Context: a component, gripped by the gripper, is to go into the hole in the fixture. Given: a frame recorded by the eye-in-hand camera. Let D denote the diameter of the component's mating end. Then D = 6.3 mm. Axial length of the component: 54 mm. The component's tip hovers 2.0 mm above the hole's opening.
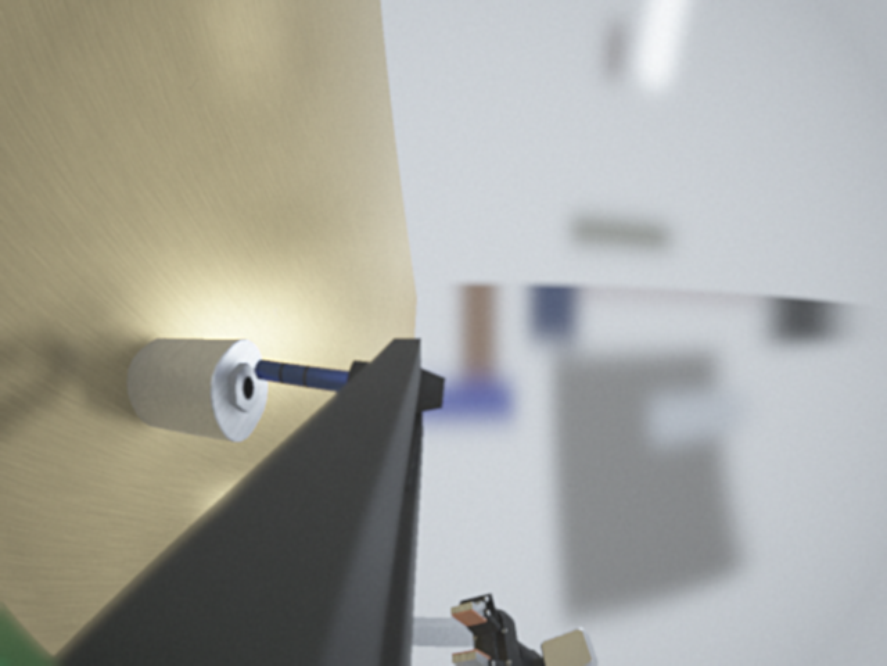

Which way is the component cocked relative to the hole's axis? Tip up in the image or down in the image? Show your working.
Tip at [257, 368]
50 mm back along its center line: [427, 391]
If it were straight, that would be at [428, 373]
The difference has a component of 17.9 px down in the image
At about 3.85 px/mm, that's 17.9 / 3.85 = 4.6 mm
Its tail end leans asin(4.6 / 50) = 5° that way, so its tip points up in the image
Final answer: Up
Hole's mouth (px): [248, 388]
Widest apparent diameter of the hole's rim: 25 px
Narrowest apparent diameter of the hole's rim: 13 px
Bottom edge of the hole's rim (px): [248, 400]
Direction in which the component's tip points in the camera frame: [-1.00, -0.09, 0.02]
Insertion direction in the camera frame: [-1.00, 0.00, 0.00]
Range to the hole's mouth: 10.8 cm
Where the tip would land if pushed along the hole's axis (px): [252, 368]
